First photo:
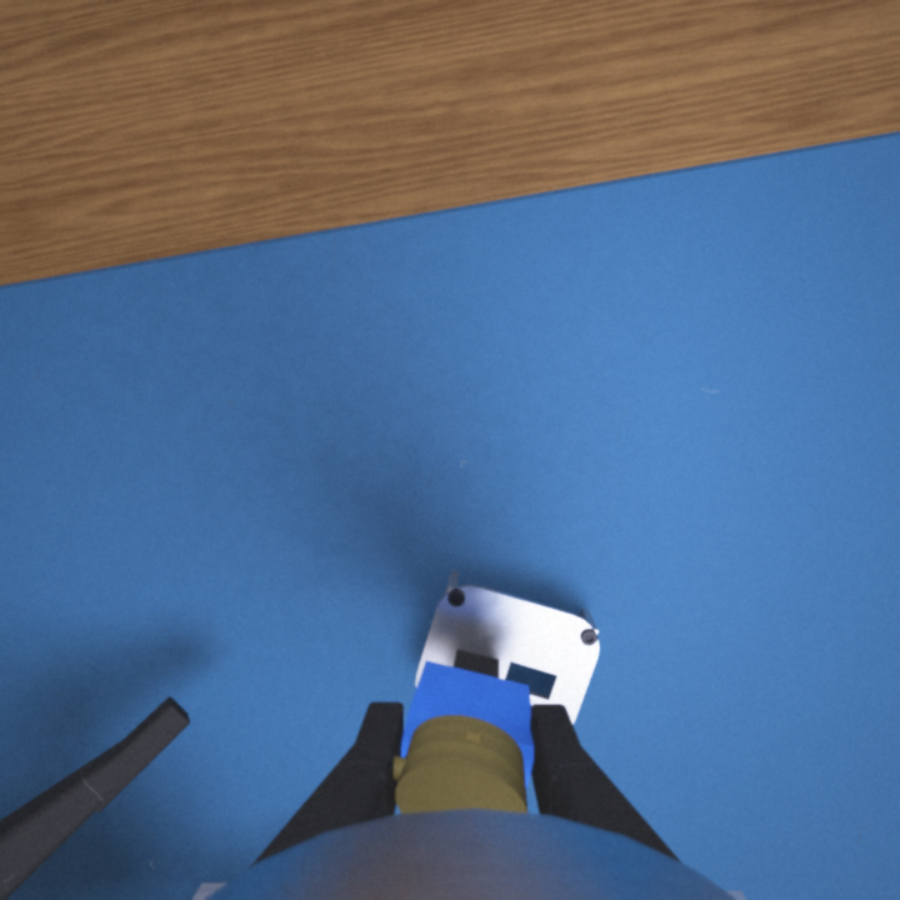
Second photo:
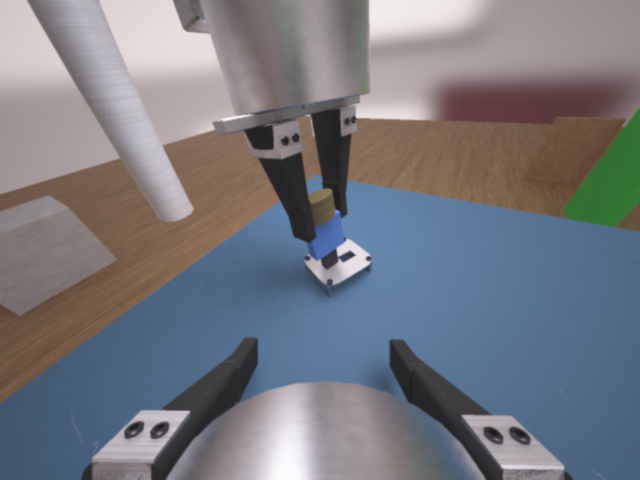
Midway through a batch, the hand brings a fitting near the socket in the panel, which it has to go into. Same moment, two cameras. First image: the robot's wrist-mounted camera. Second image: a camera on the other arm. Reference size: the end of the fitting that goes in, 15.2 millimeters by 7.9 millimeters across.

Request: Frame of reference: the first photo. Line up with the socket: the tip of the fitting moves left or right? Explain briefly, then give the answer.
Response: Tip at x=475, y=664, socket at x=530, y=680
Gap along the axis ≈ 0.9 mm
Pushed straight in, it lands at x=475, y=663
Its miss has a component of 52.8 px left
Scale that way ≈ 2.84 px/mm
Offset = 52.8 / 2.84 = 18.6 mm
Answer: right

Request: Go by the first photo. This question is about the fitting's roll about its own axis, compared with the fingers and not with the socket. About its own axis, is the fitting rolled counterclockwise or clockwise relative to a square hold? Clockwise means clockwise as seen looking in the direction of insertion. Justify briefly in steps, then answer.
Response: Across its tip, its midline runs from x=455, y=659 to x=496, y=669
Square in the fingers, that would run from x=455, y=663 to x=496, y=665
So it's rolled about 12° clockwise
Answer: clockwise

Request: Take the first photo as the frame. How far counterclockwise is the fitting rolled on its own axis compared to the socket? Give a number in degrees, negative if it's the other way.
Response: 5

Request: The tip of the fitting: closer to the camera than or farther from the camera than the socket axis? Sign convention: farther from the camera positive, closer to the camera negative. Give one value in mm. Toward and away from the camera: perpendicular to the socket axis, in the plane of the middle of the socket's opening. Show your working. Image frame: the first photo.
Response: The first photo: tip at x=475, y=664, socket at x=530, y=680
The second photo: tip at x=330, y=264, socket at x=346, y=256
Let g be the gap along the axis, d the offset away from the first photo's camera, and s the offset to the right in the first photo
s ≈ -18.6 mm
In the first photo it looks -7.5 mm out along the axis: 0.51 g + 0.85 d + 0.08 s = -7.5
In the second photo it looks -8.0 mm out along the axis: 0.72 g - 0.34 d + 0.61 s = -8.0
Solving: g = 1.0 mm, d = -7.7 mm
Answer: -7.7

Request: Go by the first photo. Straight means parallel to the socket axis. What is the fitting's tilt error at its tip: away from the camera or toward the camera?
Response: The tip is off by 7° away from the camera.

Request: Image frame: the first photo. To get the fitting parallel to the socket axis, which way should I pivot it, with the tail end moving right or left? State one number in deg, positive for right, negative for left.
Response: 1

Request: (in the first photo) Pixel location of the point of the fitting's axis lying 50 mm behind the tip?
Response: x=467, y=744

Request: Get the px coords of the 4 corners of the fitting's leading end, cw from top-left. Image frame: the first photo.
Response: x=458, y=649, x=498, y=659, x=493, y=679, x=453, y=669

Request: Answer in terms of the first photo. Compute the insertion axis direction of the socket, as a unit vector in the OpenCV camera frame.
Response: [0.05, -0.14, 0.99]

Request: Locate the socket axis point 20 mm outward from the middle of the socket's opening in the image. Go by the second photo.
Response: x=347, y=241

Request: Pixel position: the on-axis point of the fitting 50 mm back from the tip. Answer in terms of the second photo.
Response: x=321, y=221

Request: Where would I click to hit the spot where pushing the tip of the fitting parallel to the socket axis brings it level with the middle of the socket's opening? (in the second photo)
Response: x=330, y=264

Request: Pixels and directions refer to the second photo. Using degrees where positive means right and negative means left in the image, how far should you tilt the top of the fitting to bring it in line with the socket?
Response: 6°

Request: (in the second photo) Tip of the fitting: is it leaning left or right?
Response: Right.
